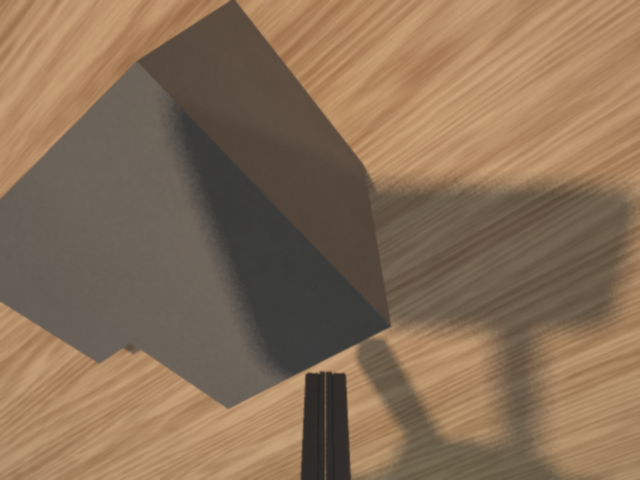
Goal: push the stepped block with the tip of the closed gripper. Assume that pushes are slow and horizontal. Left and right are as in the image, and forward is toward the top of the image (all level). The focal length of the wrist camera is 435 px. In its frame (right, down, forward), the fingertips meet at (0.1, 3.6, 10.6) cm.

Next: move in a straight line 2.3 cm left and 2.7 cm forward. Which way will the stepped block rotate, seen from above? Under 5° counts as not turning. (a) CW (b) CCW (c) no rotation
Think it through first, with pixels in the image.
The push goes from (325, 386) to (214, 304).
In the image, it goes mostly left.
The center of mass is at (185, 212). Projected to the push's height, it's at (159, 262).
The push's line passes through the center of mass.
Pushing left, through the center of mass, slides it with almost no turn.
Answer: c

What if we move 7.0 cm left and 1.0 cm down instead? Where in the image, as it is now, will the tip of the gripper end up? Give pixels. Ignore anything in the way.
(61, 353)
